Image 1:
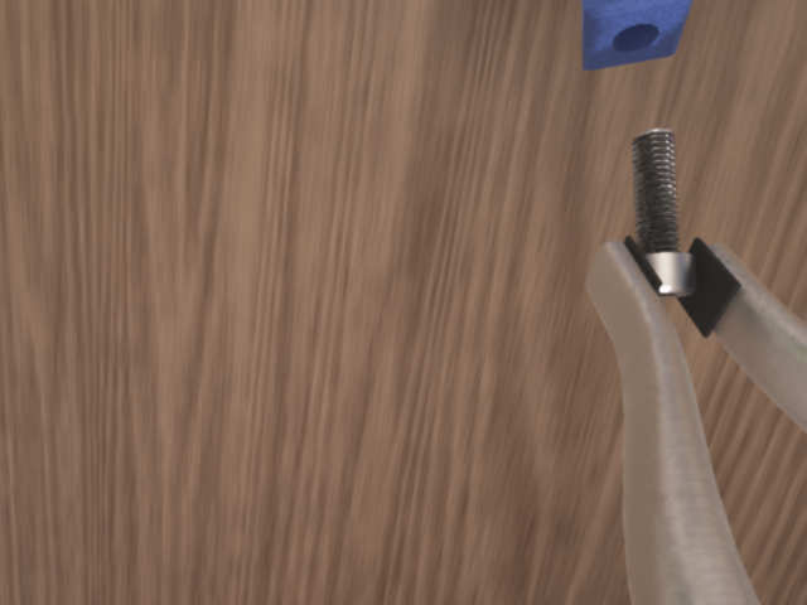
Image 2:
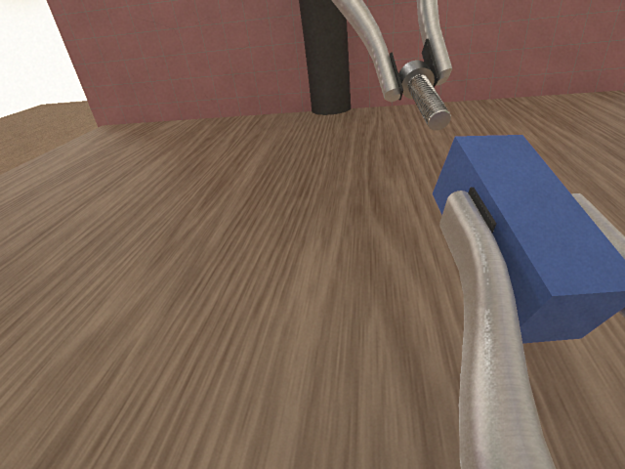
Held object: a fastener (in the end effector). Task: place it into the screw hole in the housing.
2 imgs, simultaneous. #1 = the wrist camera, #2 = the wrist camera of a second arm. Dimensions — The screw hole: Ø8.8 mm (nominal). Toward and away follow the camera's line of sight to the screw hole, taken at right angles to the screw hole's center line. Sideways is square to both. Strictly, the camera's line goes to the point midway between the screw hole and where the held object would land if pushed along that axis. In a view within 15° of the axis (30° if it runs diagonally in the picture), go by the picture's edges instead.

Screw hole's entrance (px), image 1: (635, 38)
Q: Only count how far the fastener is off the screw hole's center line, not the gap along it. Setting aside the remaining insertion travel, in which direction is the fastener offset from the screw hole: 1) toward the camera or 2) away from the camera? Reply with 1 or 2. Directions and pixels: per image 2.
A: 1
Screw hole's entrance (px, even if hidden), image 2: (471, 162)
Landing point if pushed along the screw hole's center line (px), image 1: (647, 35)
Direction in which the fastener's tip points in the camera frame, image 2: [0.10, 0.75, -0.65]
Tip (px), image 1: (652, 136)
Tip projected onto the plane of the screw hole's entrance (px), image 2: (464, 162)
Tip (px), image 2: (439, 121)
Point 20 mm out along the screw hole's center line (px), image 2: (448, 124)
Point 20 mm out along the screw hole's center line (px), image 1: (639, 129)
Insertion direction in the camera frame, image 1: [0.02, -0.99, 0.11]
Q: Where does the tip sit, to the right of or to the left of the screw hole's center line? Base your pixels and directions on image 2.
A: Left
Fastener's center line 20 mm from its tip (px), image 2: (421, 90)
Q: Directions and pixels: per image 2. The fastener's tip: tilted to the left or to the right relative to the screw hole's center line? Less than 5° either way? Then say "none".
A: none
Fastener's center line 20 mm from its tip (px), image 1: (656, 234)
